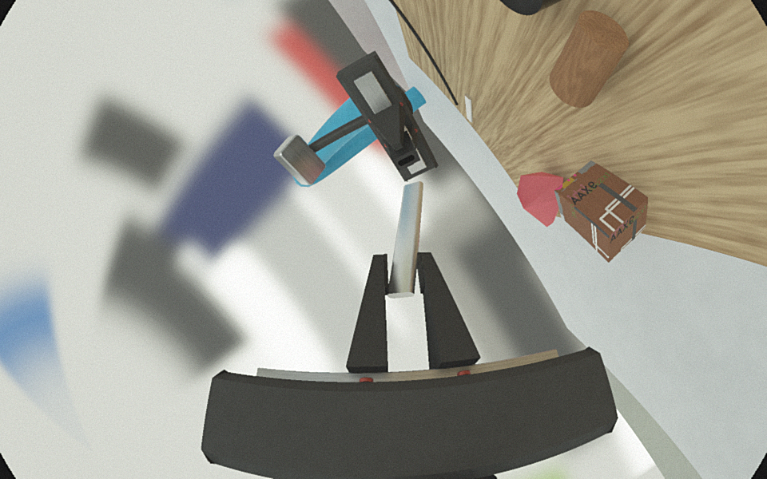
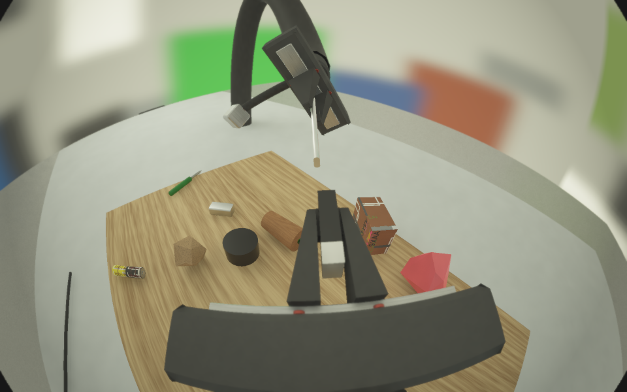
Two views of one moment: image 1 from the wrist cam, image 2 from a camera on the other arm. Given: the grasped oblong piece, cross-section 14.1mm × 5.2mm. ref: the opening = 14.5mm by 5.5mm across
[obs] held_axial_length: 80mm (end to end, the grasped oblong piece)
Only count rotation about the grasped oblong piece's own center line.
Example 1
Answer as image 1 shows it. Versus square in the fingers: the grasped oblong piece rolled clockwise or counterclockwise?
counterclockwise
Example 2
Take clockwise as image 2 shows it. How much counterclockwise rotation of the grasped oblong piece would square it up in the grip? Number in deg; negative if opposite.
26
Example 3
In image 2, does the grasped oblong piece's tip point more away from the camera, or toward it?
toward
